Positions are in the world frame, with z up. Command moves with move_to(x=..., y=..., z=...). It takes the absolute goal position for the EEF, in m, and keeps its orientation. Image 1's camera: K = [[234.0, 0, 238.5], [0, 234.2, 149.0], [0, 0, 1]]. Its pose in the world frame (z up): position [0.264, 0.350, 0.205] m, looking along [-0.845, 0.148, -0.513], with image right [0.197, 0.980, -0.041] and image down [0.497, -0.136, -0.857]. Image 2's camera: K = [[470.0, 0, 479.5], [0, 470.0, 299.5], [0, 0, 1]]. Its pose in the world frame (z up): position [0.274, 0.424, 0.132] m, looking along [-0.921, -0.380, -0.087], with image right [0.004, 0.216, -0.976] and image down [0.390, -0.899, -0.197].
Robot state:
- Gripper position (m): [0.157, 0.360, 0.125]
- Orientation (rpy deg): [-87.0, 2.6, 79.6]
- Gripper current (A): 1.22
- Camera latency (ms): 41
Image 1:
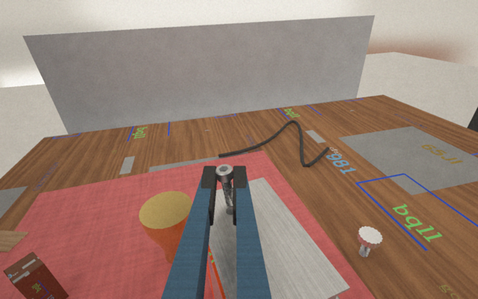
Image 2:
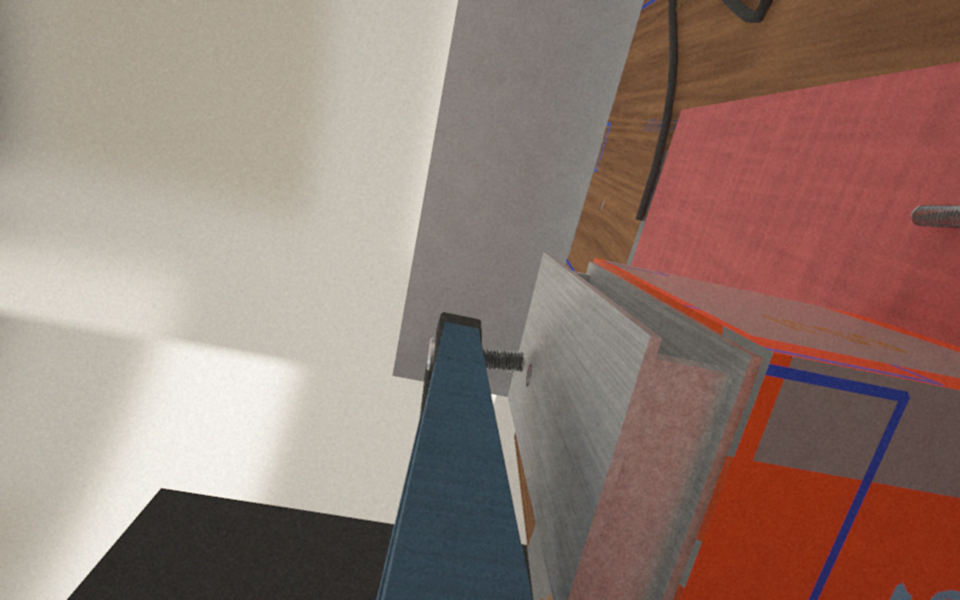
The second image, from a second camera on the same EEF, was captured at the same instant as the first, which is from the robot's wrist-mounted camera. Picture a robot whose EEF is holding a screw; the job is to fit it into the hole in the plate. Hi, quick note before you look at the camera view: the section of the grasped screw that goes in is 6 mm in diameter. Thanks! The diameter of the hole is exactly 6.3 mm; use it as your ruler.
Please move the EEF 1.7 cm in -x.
move_to(x=0.140, y=0.360, z=0.125)

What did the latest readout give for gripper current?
1.22 A
